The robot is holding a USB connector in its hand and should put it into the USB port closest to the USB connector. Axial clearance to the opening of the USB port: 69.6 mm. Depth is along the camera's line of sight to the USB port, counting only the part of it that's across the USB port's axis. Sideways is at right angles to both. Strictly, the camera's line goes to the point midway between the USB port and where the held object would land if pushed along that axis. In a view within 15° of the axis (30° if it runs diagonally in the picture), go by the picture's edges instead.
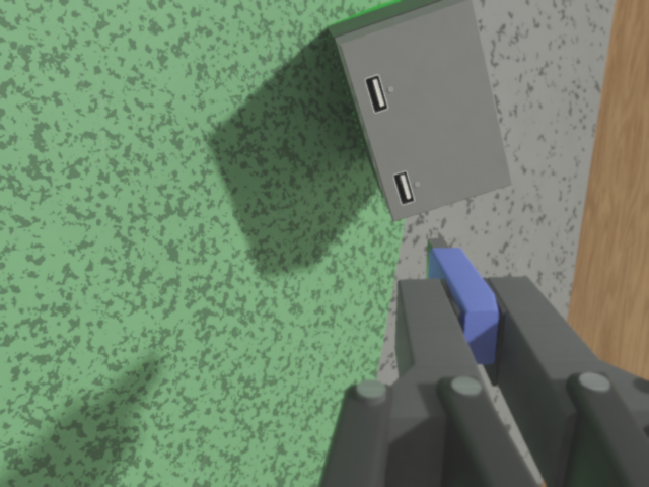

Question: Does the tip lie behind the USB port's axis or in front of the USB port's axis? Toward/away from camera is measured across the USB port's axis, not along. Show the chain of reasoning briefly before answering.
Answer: Tip at [434, 258], USB port at [403, 188]
Gap along the axis ≈ 69.6 mm
Pushed straight in, it lands at [398, 183]
Its miss has a component of 6.6 px toward the viewer
Scale that way ≈ 2.49 px/mm
Offset = 6.6 / 2.49 = 2.7 mm
So: in front

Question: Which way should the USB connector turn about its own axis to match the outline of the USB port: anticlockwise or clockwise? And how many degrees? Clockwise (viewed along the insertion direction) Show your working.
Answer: Across its tip, its midline runs from [426, 258] to [442, 258]
Matched to the USB port, that would run from [426, 261] to [442, 256]
So it's rolled about 17° clockwise
So: 17 degrees anticlockwise

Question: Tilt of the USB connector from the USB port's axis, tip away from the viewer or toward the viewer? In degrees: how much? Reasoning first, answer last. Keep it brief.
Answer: If it were straight, the USB connector would be seen about 27° from end-on
It's seen about 24° from end-on
Its tail end leans 27 - 24 = 3° toward the viewer, so its tip points away from the viewer
So: 3 degrees away

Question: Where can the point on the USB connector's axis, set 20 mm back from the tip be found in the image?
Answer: [451, 287]

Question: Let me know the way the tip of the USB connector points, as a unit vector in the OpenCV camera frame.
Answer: [-0.03, -0.33, 0.94]

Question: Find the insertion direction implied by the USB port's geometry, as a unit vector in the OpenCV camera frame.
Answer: [-0.03, -0.38, 0.92]

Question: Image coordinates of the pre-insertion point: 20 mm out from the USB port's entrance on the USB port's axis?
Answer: [412, 205]
